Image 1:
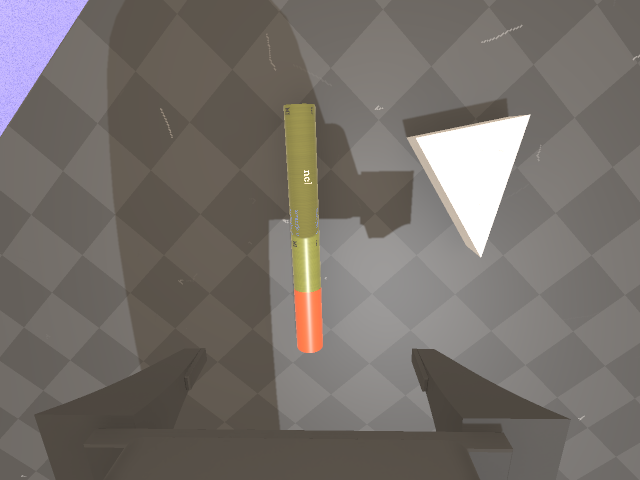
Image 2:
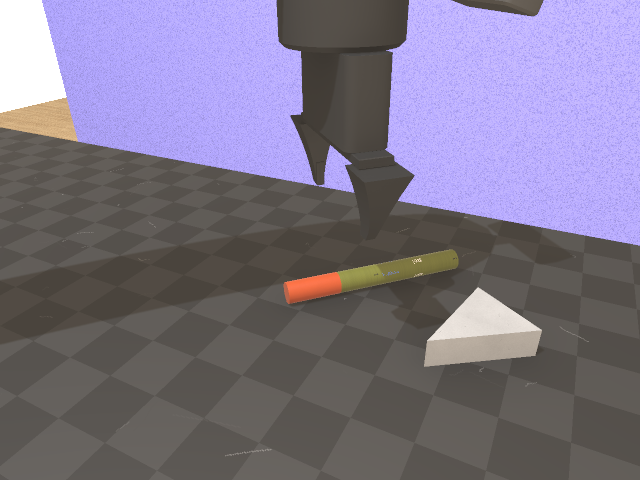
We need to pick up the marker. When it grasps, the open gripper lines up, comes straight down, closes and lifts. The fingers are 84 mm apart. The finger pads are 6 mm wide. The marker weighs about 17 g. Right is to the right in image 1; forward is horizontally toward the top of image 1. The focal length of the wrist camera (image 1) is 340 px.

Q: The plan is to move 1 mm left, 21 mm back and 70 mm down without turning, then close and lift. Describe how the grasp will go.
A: It's held firmly, and lifts cleanly.

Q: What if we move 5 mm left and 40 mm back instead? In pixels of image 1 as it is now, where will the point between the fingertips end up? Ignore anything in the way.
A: (297, 430)

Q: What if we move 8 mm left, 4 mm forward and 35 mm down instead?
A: (296, 305)

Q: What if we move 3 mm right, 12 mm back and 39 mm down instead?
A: (318, 328)

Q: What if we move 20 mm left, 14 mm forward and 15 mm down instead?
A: (264, 304)

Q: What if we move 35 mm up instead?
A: (300, 423)

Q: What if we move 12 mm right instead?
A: (337, 353)

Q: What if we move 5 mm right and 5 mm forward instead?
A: (319, 344)

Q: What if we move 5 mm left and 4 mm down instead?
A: (296, 348)
